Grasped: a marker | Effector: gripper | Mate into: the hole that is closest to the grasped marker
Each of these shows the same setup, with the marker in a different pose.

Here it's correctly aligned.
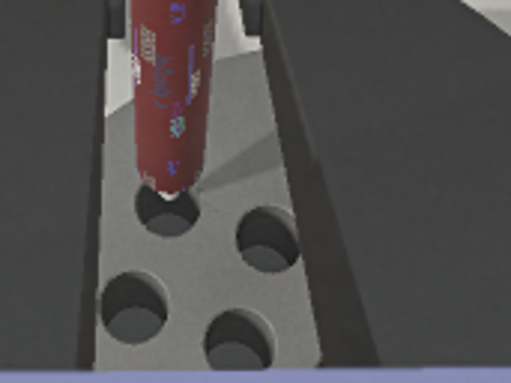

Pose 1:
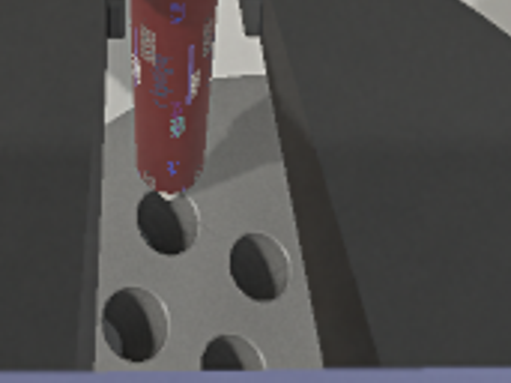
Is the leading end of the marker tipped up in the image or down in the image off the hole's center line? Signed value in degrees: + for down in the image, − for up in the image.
+3

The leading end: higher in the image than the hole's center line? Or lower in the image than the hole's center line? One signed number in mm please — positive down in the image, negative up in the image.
-3.8

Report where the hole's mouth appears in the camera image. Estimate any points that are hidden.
(168, 220)

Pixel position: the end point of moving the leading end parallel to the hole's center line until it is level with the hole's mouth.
(167, 201)

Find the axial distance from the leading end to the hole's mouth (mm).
1.1 mm

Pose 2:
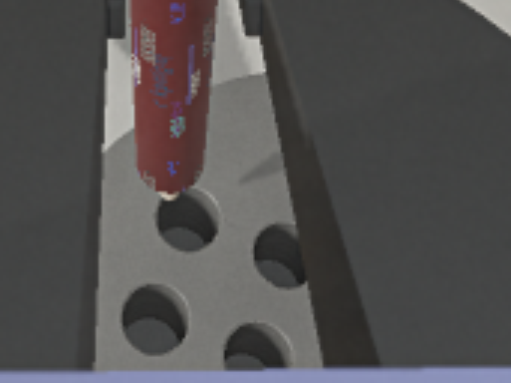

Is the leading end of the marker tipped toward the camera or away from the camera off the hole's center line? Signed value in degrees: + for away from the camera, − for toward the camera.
+1

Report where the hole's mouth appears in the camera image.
(188, 217)

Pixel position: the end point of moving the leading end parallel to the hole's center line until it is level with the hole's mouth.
(165, 217)

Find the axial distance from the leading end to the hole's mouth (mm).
10.6 mm

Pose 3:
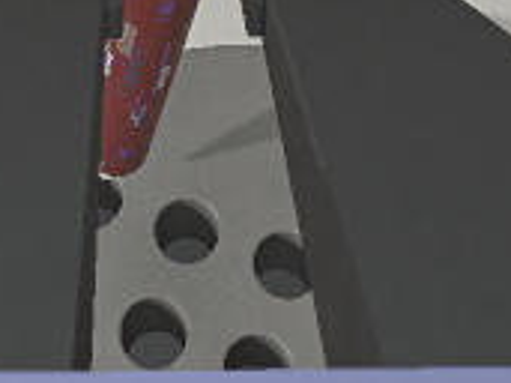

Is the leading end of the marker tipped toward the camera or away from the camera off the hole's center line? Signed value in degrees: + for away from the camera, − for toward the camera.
+4

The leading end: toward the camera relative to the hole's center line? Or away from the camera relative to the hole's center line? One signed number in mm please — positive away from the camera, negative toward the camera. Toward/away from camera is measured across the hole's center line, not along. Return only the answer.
-1.0

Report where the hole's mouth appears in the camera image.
(91, 196)

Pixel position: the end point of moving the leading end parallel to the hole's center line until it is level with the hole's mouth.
(109, 198)

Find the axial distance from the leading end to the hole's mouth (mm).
10.8 mm

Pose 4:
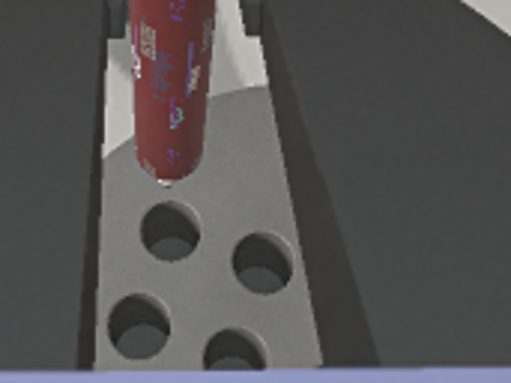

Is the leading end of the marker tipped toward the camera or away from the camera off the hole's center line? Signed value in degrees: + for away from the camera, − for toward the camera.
+2

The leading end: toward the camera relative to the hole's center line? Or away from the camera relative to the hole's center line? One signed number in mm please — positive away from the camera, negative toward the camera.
+0.1

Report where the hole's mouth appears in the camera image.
(170, 229)

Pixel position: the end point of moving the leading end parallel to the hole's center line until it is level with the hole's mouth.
(170, 229)

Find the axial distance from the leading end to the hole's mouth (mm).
27.0 mm
